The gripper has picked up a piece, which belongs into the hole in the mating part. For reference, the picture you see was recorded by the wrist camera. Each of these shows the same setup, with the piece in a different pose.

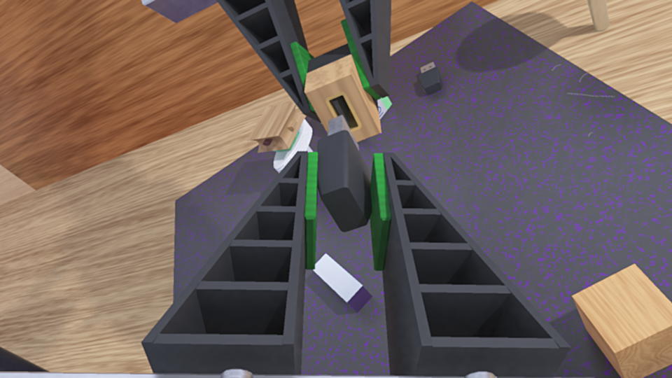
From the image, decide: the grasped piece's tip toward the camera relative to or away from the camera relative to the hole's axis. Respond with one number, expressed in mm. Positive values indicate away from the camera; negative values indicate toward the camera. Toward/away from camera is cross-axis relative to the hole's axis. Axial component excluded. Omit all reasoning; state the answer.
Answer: -0.1
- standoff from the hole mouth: 11.6 mm

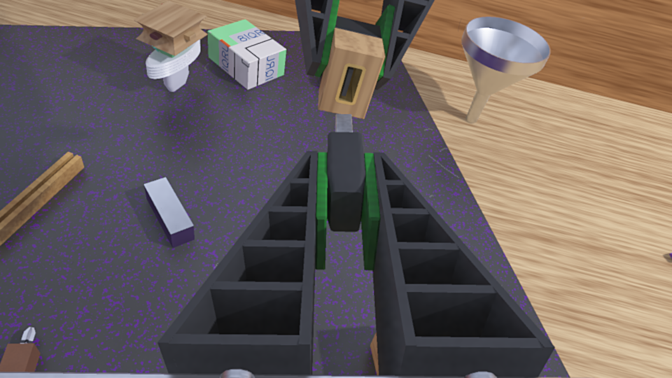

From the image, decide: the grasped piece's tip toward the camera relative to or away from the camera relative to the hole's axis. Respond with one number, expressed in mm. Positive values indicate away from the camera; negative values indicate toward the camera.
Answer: +3.7
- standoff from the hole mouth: 20.0 mm

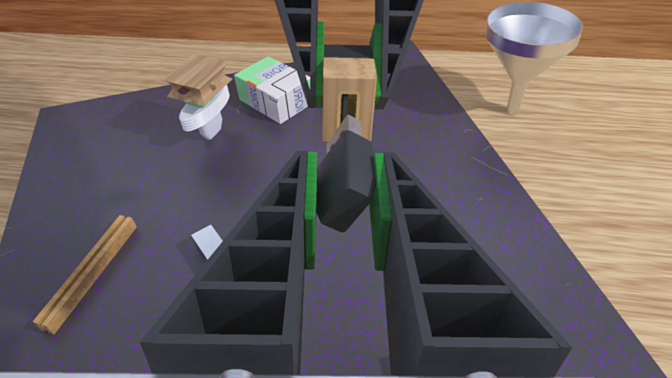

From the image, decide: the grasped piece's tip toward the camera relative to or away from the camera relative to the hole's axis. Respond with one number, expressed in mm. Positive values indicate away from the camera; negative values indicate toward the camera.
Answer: +0.4
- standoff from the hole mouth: 11.0 mm

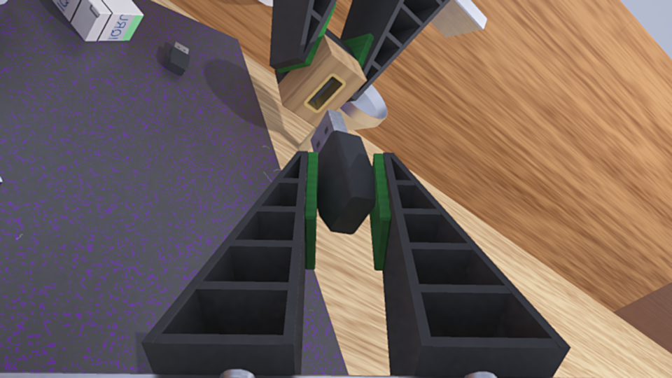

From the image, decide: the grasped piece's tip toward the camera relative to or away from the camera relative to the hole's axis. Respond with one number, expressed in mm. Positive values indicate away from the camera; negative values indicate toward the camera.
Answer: -1.8
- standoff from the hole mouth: 18.8 mm

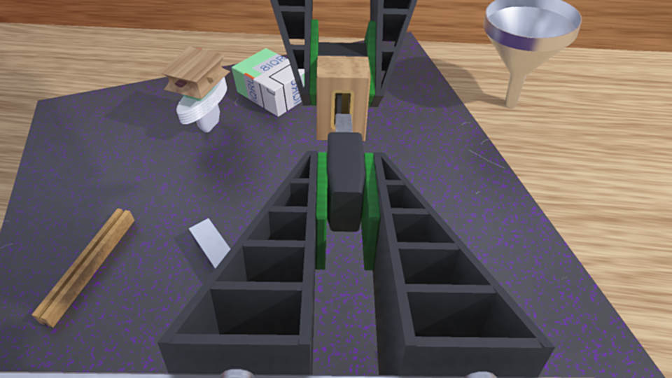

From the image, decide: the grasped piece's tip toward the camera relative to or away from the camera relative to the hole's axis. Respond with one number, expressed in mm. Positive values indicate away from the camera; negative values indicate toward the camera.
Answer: 0.0
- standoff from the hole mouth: 11.2 mm

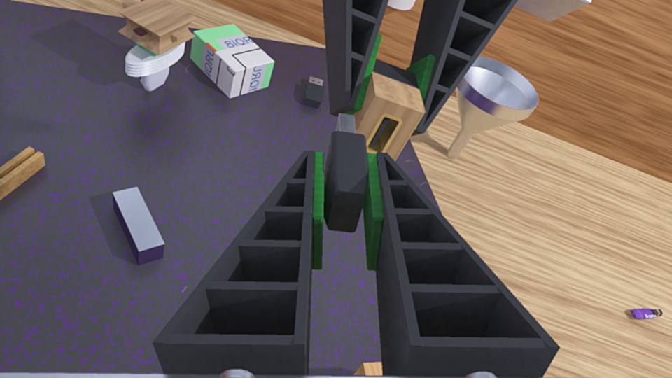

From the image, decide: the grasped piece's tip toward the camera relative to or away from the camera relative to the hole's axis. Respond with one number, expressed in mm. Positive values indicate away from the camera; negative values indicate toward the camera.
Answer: -2.9
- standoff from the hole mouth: 0.1 mm

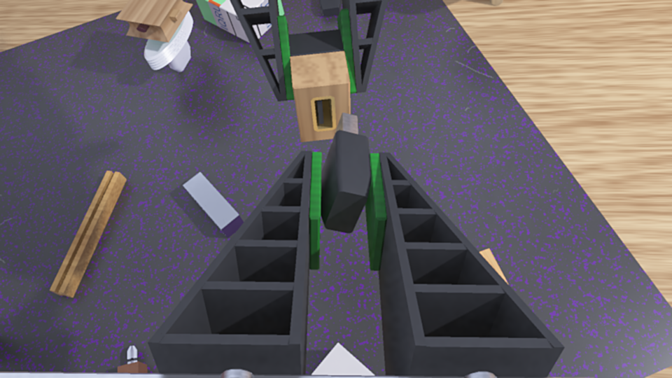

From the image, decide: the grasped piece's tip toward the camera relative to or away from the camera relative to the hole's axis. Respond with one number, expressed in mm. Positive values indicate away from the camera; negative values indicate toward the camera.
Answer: +2.4
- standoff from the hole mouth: 5.2 mm

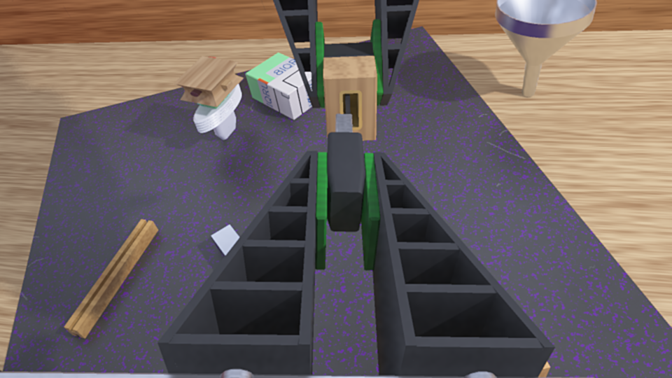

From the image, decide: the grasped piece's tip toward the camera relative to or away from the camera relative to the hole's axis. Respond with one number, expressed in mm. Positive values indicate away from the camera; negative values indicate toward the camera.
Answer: -0.2
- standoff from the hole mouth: 11.0 mm
